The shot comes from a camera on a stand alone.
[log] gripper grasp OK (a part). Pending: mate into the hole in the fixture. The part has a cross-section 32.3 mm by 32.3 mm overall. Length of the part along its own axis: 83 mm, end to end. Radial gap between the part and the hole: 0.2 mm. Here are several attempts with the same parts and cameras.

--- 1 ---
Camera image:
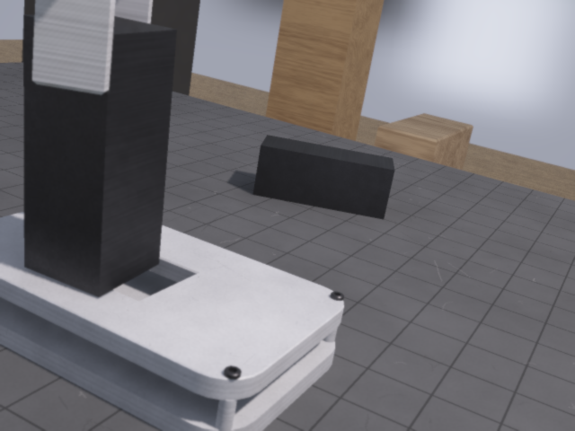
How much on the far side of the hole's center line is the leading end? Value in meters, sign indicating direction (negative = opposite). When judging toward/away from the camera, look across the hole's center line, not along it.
-0.0016
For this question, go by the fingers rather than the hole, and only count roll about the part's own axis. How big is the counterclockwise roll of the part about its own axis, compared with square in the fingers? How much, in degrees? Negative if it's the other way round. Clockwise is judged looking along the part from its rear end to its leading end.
-23.9
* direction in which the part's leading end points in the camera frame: [-0.14, 0.92, 0.37]
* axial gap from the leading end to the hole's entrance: 0.0015 m

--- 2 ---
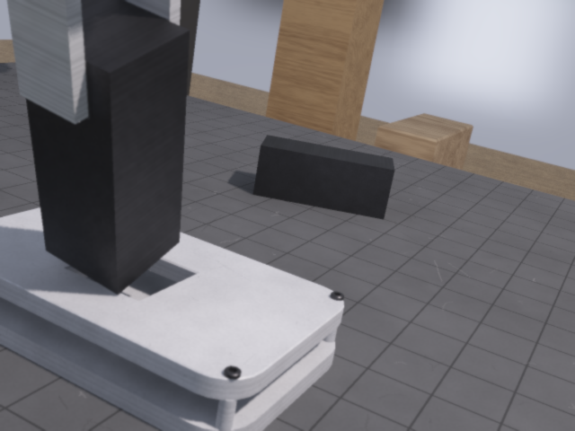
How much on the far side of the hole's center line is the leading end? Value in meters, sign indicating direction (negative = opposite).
-0.0004
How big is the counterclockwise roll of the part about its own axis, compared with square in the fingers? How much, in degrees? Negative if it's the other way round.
0.0
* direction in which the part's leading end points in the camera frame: [-0.14, 0.74, 0.66]
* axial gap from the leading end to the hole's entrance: 0.0088 m

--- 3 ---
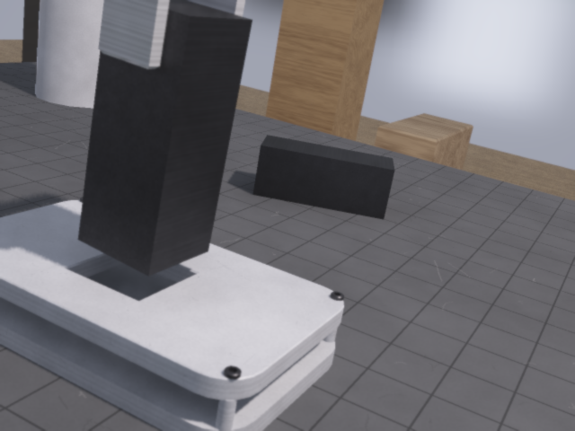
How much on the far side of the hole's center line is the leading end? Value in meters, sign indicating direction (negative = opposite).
-0.0005
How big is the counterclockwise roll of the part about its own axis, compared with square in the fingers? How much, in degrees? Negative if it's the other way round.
0.0
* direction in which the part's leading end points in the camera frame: [-0.21, 0.91, 0.35]
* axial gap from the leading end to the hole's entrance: 0.0100 m

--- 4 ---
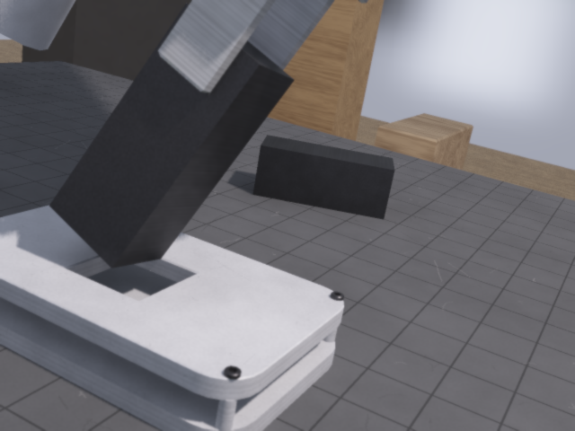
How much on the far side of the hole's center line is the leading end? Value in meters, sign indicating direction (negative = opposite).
0.0075
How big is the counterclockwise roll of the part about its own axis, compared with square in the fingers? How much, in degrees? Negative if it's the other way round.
0.0
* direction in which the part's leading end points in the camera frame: [-0.60, 0.76, 0.25]
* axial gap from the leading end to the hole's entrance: 0.0102 m

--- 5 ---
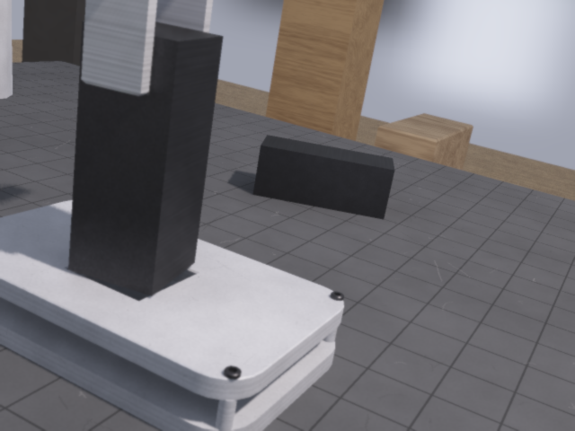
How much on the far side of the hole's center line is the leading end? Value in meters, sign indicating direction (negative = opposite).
0.0001
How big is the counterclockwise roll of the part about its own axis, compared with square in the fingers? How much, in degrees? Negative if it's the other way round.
0.0
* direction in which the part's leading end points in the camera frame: [-0.16, 0.93, 0.34]
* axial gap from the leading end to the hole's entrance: 0.0016 m

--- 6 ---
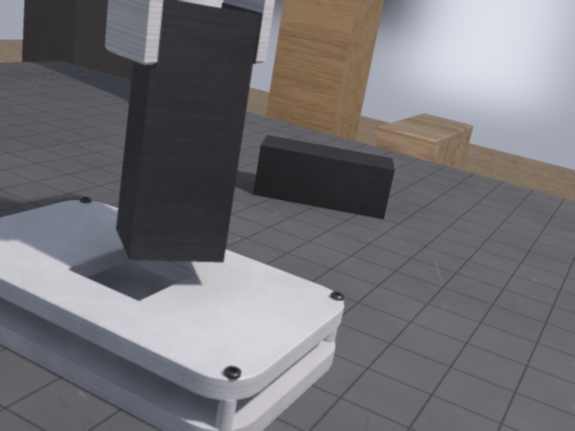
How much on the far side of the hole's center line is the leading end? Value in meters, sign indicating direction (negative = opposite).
0.0005
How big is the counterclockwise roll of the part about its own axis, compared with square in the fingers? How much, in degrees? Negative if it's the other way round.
-27.7
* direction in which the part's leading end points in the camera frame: [-0.16, 0.95, 0.25]
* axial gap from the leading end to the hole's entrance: 0.0107 m

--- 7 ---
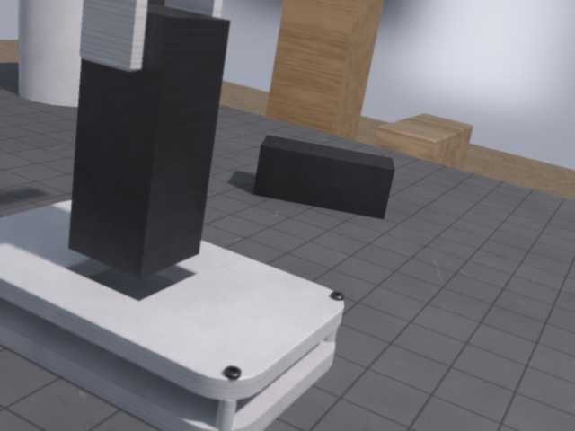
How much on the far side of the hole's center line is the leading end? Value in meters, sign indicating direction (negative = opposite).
0.0000
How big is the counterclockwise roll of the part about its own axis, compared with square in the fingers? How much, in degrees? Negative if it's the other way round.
0.0
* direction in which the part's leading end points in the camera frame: [-0.16, 0.93, 0.32]
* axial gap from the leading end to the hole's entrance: 0.0074 m

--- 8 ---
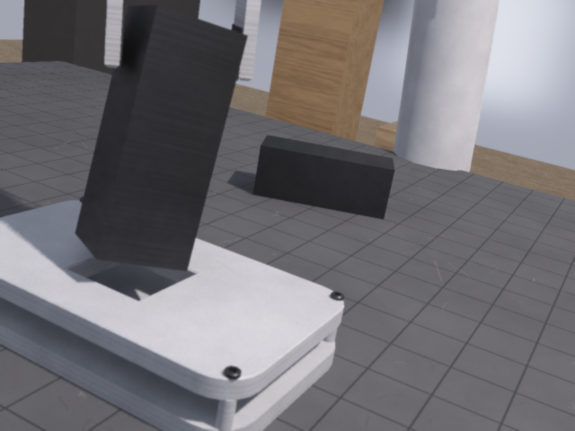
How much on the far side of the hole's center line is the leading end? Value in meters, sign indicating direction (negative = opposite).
0.0020
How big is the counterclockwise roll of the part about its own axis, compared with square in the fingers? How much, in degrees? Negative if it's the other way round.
14.0
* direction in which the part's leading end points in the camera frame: [-0.26, 0.96, 0.13]
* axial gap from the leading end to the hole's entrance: 0.0061 m
